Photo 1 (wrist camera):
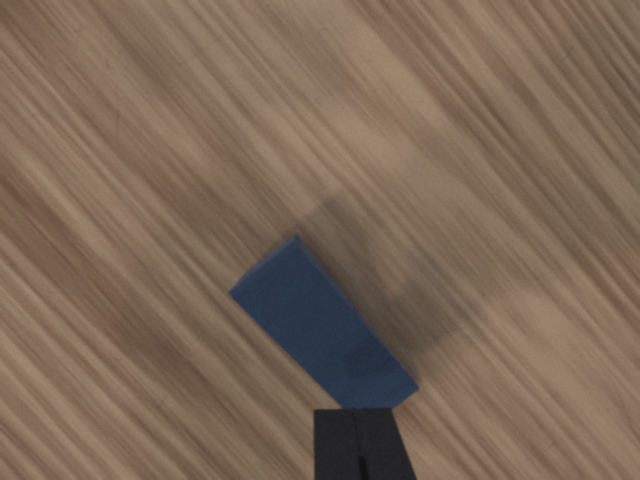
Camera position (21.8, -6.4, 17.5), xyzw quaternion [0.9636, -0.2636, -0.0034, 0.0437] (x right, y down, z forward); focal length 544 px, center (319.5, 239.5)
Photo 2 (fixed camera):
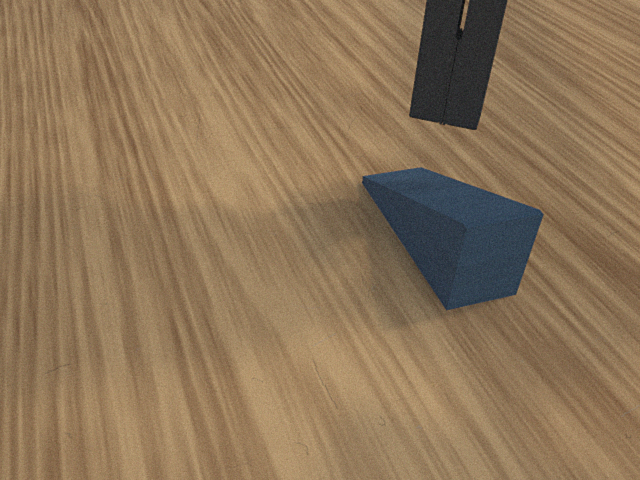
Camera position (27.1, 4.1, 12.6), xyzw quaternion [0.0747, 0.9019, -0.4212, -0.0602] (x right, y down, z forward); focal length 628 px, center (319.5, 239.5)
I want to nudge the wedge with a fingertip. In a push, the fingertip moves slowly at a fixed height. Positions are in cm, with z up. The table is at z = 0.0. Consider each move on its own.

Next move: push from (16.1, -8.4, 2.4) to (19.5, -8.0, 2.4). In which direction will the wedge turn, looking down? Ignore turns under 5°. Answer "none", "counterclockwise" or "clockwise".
clockwise

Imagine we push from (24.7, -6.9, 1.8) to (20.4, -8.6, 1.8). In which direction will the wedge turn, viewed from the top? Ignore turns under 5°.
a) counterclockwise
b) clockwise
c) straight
a

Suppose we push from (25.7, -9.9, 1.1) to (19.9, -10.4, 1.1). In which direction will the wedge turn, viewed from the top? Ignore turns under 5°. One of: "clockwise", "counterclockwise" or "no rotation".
clockwise

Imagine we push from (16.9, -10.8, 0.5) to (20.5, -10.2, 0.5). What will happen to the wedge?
It slides, and turns counterclockwise by about 45° (seen from above).

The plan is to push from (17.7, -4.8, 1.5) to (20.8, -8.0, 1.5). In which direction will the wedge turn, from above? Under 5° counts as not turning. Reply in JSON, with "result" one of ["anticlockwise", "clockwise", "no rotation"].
{"result": "clockwise"}

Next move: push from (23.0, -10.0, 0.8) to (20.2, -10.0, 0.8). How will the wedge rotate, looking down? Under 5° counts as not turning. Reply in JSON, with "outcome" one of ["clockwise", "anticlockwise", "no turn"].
{"outcome": "clockwise"}

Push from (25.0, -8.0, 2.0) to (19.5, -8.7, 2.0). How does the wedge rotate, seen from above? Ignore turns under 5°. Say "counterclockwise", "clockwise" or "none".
counterclockwise

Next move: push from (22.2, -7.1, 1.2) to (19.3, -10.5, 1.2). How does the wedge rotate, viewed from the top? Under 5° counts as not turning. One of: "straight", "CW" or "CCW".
CCW

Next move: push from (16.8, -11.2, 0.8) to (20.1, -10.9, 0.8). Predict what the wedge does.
It slides, and turns counterclockwise by about 35° (seen from above).

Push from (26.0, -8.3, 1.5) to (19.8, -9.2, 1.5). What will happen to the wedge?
It slides, and turns counterclockwise by about 35° (seen from above).
